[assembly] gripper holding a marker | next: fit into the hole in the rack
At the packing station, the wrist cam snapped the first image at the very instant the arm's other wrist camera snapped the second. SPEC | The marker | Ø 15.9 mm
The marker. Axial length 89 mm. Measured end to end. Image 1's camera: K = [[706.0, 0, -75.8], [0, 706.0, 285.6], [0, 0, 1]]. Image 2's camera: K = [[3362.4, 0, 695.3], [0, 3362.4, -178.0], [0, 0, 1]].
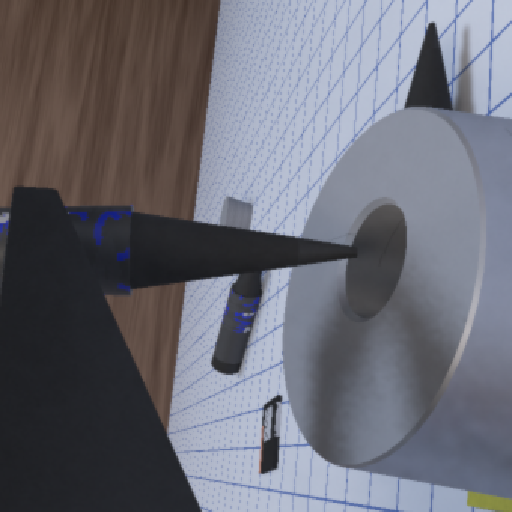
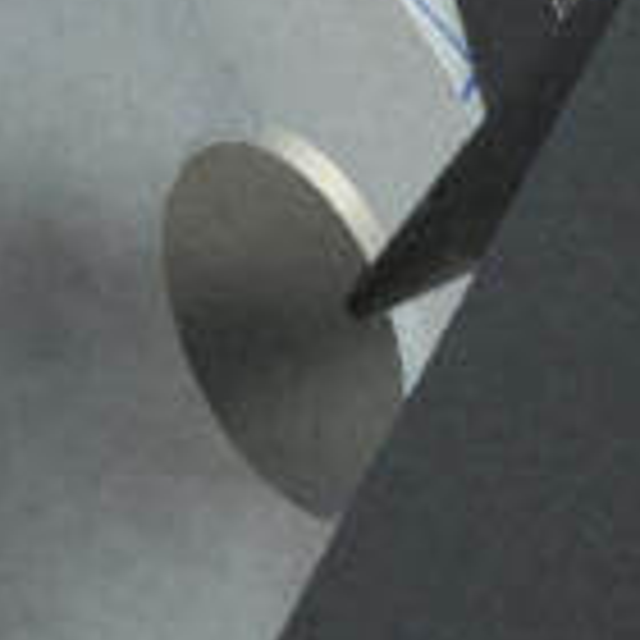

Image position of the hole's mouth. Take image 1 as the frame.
(369, 260)

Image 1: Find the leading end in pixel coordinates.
(356, 252)

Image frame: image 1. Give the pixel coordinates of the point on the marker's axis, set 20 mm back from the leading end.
(220, 251)

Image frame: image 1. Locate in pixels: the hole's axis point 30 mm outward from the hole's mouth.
(177, 229)

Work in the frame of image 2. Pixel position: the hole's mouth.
(302, 318)

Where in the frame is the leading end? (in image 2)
(357, 307)

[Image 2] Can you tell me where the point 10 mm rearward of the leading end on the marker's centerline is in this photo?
(489, 201)

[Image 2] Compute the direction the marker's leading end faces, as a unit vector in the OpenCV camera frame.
[-0.65, 0.55, 0.52]

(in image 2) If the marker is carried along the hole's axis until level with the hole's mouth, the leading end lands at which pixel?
(317, 324)

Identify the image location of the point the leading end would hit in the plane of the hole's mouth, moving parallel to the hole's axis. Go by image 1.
(372, 254)

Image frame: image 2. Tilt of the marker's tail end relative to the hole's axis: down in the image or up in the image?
Up

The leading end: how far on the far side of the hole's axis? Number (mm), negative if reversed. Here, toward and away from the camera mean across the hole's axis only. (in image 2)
1

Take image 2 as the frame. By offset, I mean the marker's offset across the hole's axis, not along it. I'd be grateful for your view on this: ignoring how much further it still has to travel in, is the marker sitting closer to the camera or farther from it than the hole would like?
farther

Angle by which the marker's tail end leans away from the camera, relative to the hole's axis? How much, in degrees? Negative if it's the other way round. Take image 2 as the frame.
-11
